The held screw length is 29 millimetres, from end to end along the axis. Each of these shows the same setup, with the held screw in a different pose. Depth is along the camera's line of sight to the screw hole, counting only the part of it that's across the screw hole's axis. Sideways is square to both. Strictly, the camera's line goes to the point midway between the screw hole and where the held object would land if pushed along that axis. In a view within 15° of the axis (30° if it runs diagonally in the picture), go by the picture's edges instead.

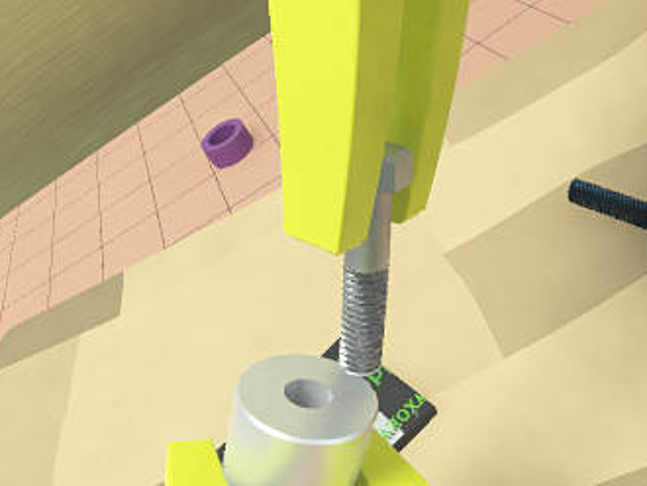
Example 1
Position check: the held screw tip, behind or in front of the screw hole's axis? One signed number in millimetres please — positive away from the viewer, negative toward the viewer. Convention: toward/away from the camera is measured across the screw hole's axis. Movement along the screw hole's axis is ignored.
7.9

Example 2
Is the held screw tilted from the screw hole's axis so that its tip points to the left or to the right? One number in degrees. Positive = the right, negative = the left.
7

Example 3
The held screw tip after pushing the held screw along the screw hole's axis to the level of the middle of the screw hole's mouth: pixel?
(358, 368)

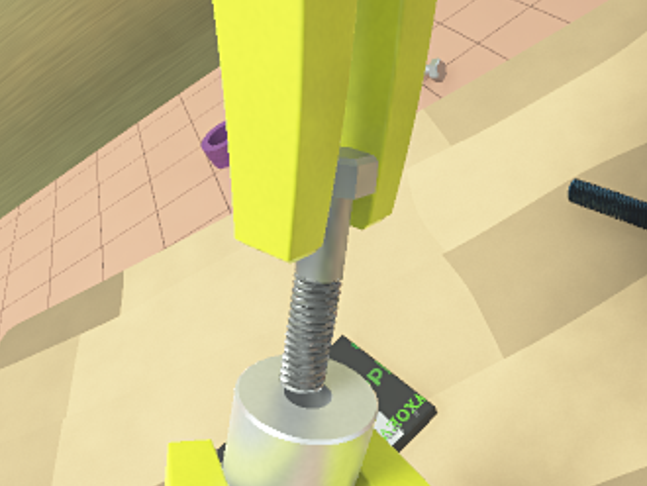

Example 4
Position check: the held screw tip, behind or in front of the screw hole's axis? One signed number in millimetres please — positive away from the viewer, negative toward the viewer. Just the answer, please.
1.4

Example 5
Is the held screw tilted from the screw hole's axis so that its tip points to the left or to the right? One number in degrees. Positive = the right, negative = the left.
1

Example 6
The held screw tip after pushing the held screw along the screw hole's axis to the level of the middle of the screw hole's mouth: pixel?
(300, 385)
